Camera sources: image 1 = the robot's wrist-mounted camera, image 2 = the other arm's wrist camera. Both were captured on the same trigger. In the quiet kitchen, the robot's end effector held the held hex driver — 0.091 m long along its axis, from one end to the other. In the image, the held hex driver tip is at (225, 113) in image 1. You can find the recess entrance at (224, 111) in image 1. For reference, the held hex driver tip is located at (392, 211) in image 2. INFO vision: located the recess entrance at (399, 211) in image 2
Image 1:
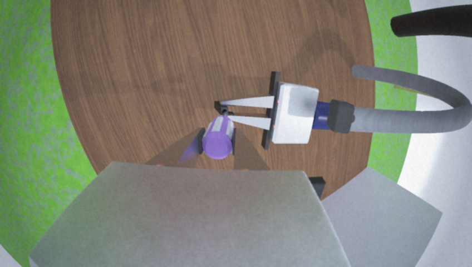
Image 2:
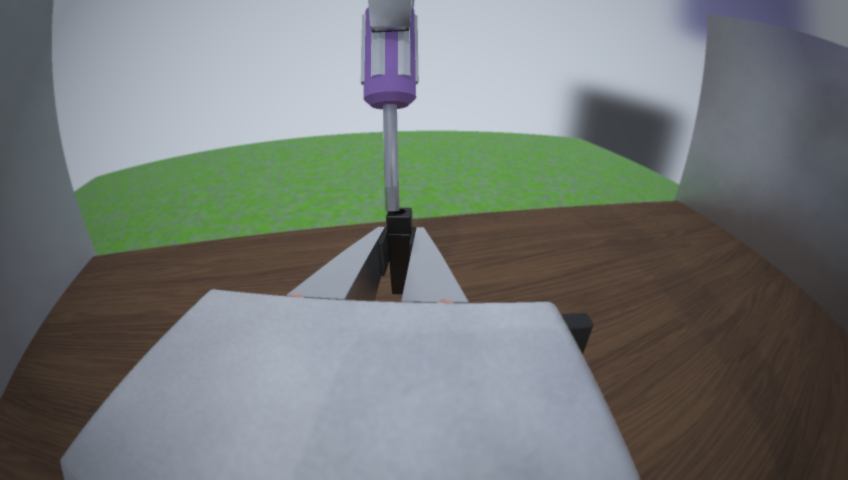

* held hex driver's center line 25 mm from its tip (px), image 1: (224, 119)
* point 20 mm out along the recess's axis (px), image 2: (397, 164)
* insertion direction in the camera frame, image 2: [0.01, 0.86, 0.50]
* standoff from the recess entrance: 0.9 mm
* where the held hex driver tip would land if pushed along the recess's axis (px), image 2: (392, 213)
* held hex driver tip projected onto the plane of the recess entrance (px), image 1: (225, 113)

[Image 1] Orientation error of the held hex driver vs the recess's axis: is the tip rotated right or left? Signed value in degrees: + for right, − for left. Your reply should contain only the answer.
19.3

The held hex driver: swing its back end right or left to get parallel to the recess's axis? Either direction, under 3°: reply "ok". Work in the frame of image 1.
right

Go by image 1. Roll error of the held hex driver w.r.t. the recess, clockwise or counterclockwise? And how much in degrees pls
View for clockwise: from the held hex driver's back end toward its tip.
Unclear from this view: somewhere between 19.0° clockwise and 21.0° counterclockwise. I'd look again from closer, or from another side.

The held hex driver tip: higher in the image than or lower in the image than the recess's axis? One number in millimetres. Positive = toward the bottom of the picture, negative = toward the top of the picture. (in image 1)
2.7

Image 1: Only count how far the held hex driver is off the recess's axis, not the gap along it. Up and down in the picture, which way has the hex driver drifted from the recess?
Down
